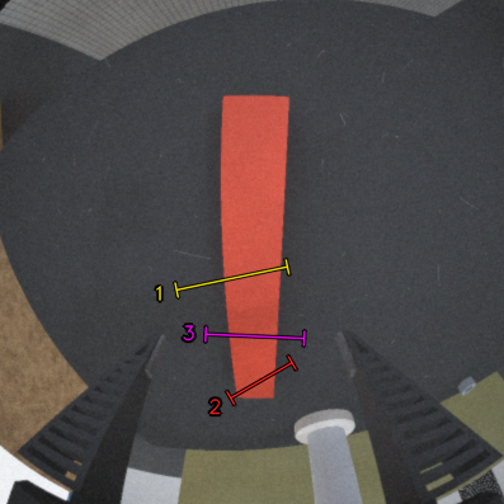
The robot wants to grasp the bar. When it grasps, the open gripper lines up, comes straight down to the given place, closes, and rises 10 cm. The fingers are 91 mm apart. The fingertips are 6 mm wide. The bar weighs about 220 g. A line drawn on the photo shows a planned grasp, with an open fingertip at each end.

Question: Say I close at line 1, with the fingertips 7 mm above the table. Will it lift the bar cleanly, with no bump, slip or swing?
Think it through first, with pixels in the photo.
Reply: Open fingertips: [176, 289] and [287, 266]
Way in: clear.
The fingers overlap it by 19 mm from their tips.
Width at the pads: 38 mm
Once gripped, the pads press on it about 10° from head-on.
Weight: about 220 g
Center of mass: [253, 285], 6 mm horizontally from the middle of where it's gripped
The pads can hold that.
Answer: Yes.
